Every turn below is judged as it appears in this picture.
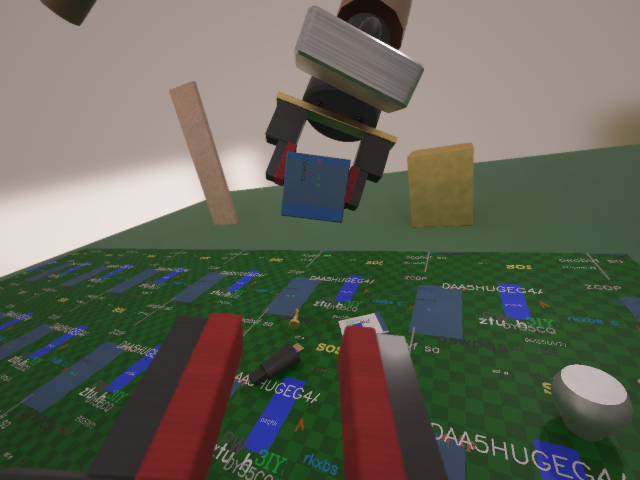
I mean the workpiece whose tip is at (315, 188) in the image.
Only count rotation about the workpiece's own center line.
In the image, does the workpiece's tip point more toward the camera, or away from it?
Toward

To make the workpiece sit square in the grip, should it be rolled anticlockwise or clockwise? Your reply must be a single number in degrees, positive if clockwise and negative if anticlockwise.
13

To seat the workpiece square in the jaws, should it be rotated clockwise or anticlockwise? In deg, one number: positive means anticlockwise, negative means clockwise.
-13
